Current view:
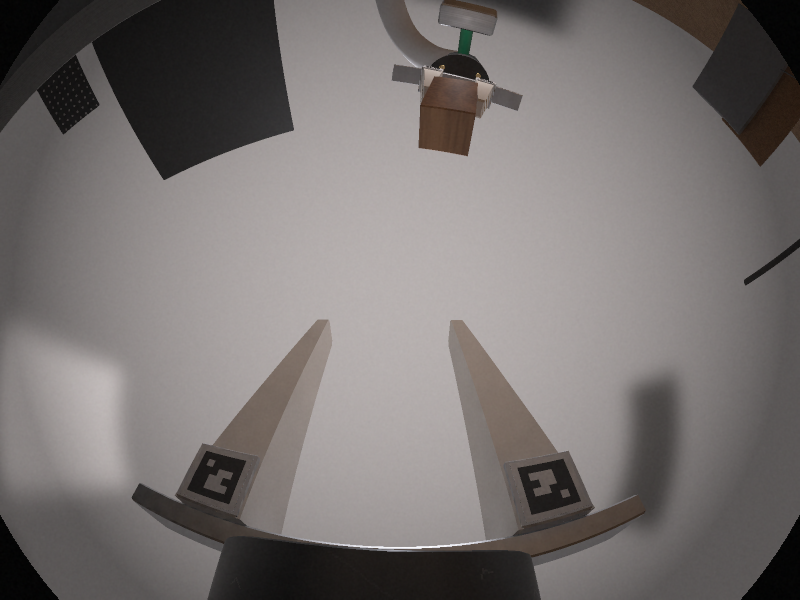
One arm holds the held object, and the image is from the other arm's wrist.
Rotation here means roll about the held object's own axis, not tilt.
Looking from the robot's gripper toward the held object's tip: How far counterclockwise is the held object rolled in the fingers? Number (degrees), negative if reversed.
-5.5
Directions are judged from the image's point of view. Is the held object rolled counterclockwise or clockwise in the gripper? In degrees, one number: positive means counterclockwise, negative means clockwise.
5.5
